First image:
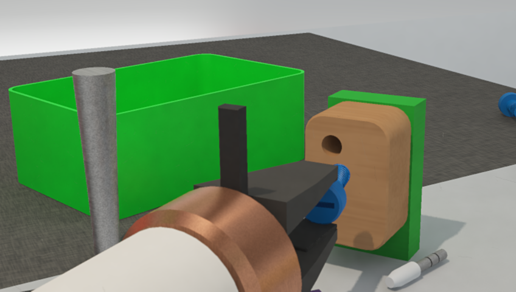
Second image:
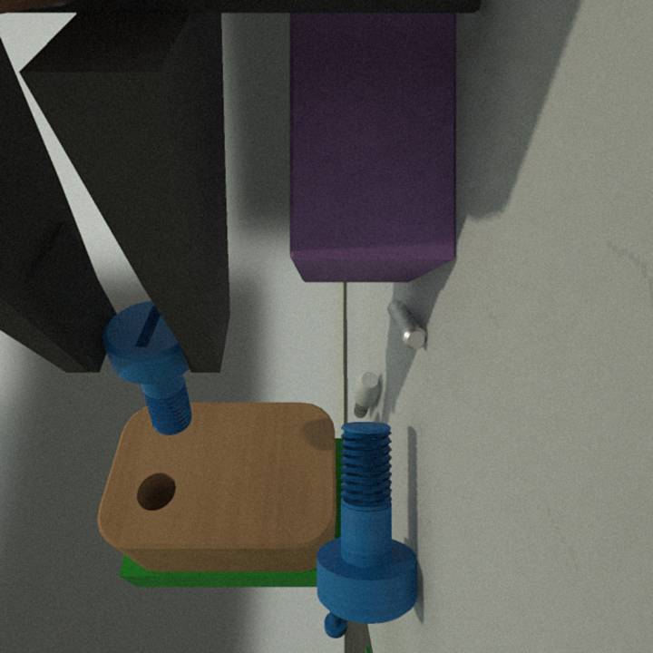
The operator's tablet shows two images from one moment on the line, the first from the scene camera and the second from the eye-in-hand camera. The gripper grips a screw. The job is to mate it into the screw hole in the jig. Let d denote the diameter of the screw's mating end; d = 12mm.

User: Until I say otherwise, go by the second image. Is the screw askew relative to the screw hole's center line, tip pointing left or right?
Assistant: left

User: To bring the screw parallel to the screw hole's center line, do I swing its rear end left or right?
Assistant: left

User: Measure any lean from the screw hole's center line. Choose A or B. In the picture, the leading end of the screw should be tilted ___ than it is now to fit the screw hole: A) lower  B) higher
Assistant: B

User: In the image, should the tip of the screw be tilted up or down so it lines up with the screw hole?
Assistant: up

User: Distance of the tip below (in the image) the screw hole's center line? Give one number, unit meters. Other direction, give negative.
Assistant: -0.015
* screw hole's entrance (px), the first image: (331, 145)
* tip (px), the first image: (339, 173)
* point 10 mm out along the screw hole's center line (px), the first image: (323, 150)
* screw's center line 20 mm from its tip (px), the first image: (329, 188)
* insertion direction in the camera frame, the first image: [0.50, -0.26, 0.83]
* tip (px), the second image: (172, 420)
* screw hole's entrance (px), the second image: (156, 491)
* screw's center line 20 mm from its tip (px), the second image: (162, 376)
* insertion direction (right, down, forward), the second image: [0.00, 0.63, 0.78]
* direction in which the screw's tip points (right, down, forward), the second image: [-0.07, 0.75, 0.66]
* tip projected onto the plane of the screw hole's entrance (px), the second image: (188, 449)
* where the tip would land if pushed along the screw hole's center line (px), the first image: (355, 162)

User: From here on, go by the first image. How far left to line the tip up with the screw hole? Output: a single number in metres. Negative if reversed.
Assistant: 0.015

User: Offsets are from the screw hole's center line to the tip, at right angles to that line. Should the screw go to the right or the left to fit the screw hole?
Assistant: It should go to the left.
